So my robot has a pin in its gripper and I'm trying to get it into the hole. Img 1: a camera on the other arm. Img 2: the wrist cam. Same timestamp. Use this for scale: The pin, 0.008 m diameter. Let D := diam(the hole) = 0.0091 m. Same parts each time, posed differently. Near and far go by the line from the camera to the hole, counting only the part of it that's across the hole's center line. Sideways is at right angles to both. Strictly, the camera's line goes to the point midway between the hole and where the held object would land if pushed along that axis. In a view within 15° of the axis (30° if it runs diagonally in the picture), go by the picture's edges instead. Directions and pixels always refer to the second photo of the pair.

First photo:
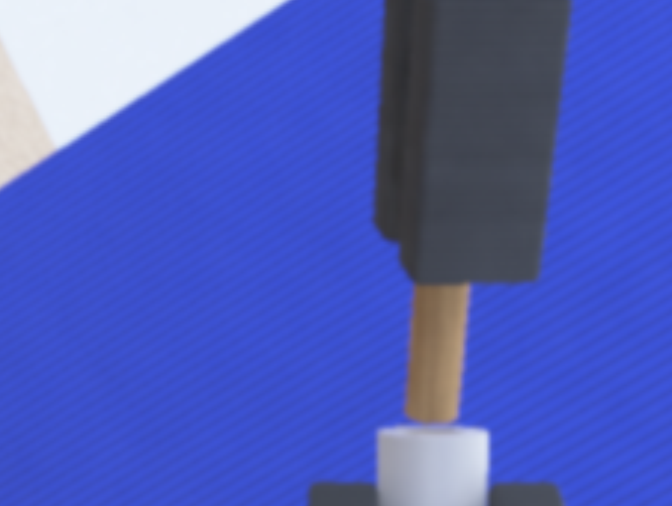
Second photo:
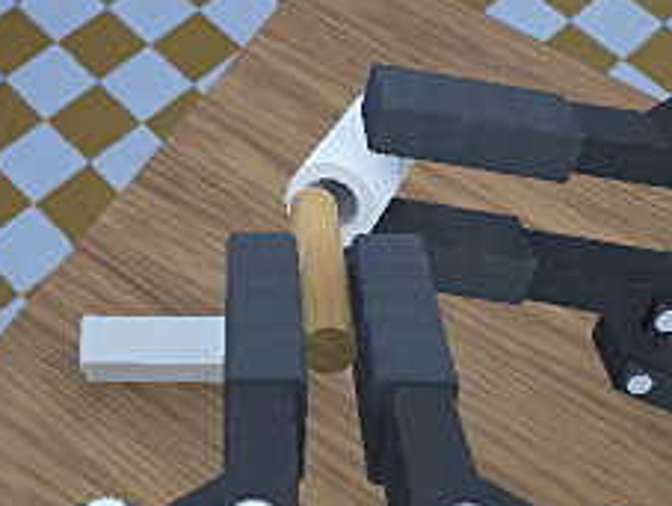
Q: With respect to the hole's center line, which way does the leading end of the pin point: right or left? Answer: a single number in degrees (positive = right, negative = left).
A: -19
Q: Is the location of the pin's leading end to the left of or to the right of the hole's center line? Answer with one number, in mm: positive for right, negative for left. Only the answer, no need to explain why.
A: -2.2
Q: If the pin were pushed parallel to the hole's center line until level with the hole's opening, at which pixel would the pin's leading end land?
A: [317, 201]
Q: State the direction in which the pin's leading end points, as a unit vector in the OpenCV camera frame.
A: [0.03, -0.47, 0.88]

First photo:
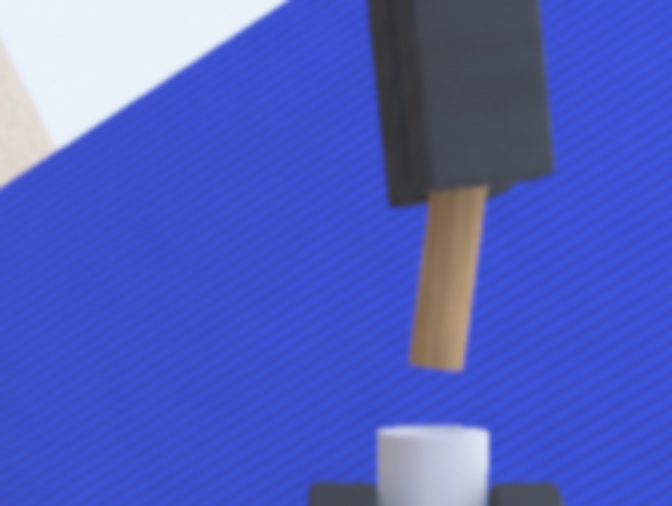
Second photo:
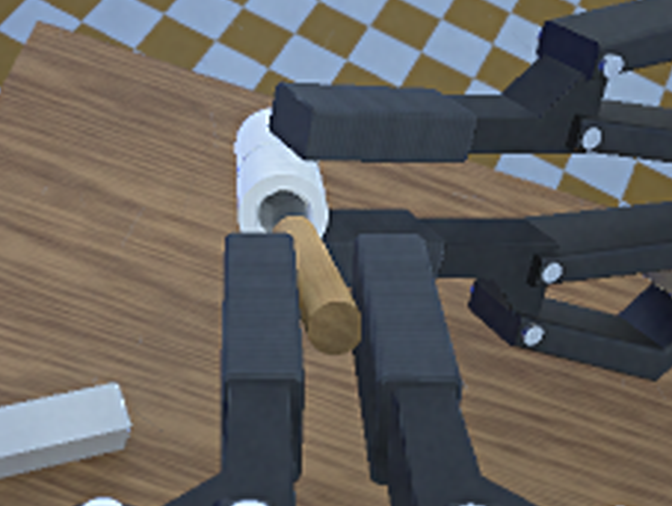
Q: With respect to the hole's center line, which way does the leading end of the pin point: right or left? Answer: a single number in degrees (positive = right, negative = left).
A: -5
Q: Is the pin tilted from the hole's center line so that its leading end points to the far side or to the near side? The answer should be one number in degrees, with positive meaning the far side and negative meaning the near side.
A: 5
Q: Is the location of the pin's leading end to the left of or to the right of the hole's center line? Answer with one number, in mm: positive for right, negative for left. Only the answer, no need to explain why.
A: 1.4
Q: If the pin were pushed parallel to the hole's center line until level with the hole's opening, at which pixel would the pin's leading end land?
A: [291, 215]
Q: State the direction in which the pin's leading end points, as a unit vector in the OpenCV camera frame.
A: [-0.06, -0.27, 0.96]
